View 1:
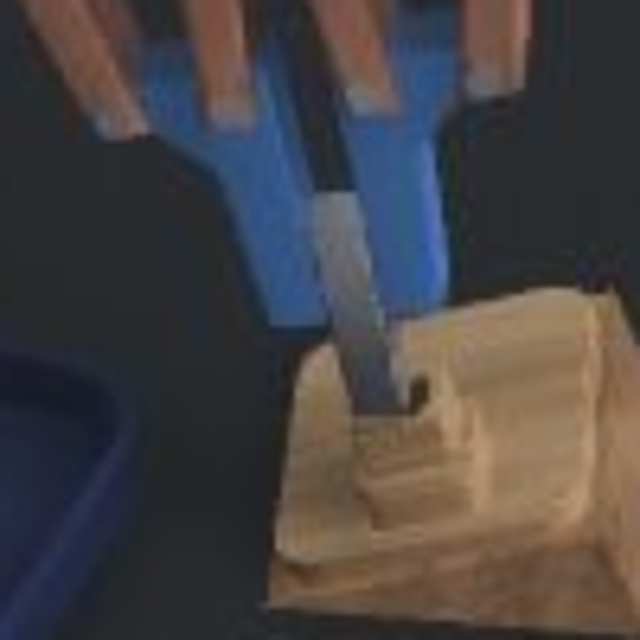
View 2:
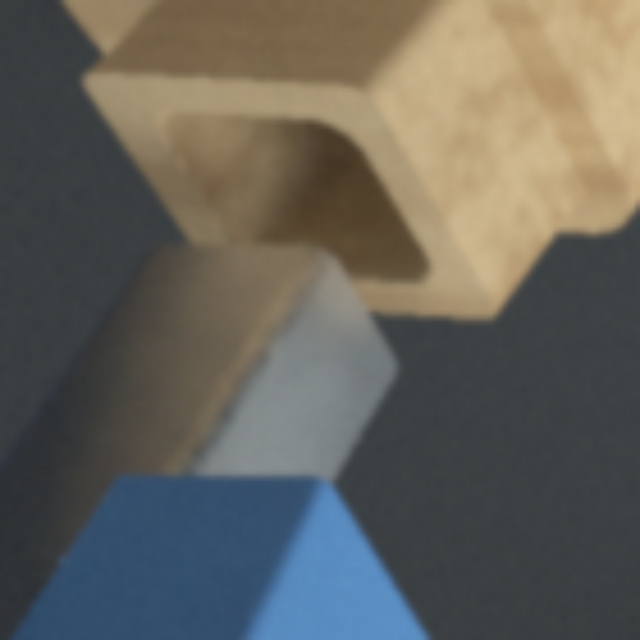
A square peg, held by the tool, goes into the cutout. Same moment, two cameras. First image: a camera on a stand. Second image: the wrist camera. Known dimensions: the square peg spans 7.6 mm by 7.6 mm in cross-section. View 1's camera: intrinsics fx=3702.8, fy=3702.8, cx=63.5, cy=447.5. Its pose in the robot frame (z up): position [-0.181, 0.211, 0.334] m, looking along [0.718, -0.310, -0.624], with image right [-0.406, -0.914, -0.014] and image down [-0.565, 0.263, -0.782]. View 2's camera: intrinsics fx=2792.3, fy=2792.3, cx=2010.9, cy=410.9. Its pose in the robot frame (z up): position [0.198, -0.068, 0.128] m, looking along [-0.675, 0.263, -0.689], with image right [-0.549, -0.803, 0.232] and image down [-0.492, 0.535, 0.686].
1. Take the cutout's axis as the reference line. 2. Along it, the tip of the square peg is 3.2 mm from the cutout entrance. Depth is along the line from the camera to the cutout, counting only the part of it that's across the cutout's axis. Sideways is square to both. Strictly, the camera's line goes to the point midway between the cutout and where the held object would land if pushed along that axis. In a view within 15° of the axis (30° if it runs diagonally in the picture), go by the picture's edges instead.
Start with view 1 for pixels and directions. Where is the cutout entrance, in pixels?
(396, 399)
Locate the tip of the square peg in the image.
(381, 397)
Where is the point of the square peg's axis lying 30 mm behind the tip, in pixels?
(336, 214)
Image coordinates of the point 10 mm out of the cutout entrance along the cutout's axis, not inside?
(372, 341)
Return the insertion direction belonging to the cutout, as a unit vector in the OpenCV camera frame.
[0.37, 0.76, 0.54]
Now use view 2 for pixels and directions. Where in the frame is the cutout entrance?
(296, 199)
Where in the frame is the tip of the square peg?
(275, 313)
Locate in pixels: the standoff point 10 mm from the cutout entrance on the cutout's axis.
(151, 371)
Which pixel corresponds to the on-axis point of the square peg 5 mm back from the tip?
(220, 399)
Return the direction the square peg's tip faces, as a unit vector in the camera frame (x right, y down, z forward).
[0.00, -0.71, 0.70]
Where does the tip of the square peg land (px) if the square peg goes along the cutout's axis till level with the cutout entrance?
(318, 260)
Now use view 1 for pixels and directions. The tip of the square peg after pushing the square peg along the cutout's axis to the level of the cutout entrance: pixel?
(389, 415)
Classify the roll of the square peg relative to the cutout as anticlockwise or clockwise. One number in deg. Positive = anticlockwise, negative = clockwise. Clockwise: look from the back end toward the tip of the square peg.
-2
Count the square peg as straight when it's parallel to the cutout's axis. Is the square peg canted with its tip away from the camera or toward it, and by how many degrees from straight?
Tip away from the camera, 2°
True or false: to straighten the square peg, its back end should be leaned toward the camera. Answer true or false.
false
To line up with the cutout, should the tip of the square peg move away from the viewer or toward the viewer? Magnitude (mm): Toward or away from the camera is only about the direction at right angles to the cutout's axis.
away, 3.0 mm
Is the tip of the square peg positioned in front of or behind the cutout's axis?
in front
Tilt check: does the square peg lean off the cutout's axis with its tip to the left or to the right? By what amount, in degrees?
left, 7°
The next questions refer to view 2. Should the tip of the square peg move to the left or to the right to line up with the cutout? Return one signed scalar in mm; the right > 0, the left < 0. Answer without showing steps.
-2.1
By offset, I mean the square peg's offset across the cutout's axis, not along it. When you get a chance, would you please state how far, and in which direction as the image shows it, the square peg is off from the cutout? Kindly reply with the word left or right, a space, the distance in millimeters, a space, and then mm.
right 2.1 mm
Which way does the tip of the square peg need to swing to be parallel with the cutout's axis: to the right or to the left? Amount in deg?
right, 5°
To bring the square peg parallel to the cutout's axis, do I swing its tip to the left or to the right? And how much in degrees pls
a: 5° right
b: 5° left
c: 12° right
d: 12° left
a
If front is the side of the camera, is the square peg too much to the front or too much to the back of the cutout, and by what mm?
Too much to the back, 2.8 mm.
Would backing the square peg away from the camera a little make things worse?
Yes
